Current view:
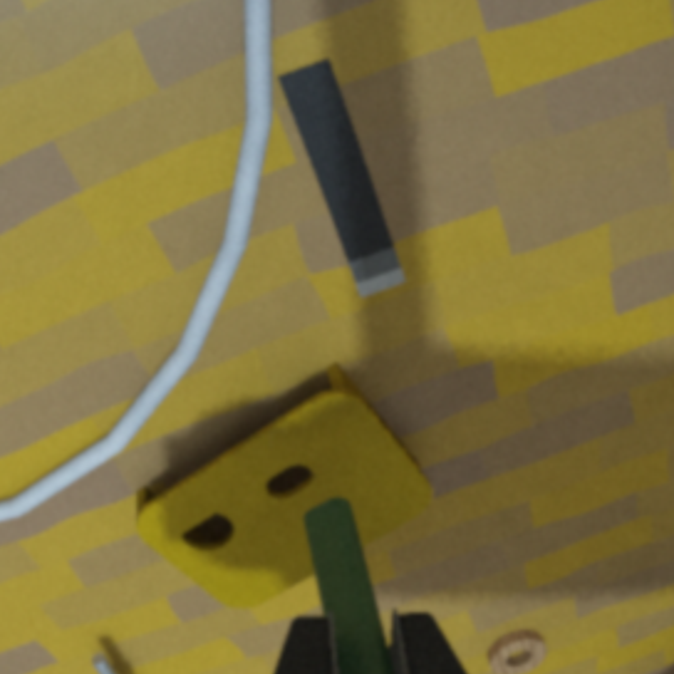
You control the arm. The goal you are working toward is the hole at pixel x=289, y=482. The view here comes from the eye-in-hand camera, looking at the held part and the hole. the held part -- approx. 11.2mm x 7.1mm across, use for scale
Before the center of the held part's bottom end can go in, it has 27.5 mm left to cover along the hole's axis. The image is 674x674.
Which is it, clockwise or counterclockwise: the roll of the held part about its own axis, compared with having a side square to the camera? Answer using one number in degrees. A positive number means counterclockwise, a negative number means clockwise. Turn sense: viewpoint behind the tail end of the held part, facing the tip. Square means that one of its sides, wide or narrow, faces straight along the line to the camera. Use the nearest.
+19
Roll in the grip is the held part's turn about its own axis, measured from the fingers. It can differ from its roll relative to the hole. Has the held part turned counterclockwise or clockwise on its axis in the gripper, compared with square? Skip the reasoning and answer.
Counterclockwise
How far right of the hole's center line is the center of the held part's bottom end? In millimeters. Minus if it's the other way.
+7.1
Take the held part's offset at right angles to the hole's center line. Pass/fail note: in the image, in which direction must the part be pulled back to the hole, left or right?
Left
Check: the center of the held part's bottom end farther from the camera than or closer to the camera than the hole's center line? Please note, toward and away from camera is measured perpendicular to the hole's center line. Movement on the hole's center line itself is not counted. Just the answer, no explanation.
Closer
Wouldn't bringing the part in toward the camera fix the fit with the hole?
No
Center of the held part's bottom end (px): (327, 513)
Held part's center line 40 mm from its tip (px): (361, 658)
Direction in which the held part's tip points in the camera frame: [-0.12, -0.69, 0.72]
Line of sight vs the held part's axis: 45°
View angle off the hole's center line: 42°
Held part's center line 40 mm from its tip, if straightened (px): (361, 658)
